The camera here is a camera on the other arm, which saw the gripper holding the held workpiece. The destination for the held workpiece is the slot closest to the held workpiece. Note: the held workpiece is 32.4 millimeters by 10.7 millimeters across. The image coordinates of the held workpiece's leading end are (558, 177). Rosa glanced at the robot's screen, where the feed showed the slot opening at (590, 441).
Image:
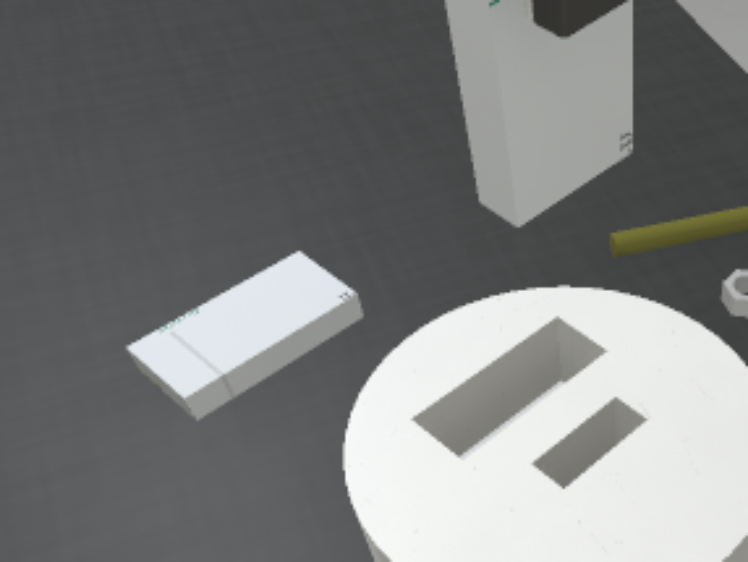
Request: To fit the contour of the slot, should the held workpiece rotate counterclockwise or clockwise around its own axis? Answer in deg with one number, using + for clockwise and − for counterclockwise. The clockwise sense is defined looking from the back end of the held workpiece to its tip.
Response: 0
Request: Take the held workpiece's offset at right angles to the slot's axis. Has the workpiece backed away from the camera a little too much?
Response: No
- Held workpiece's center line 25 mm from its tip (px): (549, 56)
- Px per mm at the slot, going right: 3.5
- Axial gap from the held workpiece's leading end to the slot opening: 90 mm
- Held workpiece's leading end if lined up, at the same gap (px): (583, 160)
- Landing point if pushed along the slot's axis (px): (573, 456)
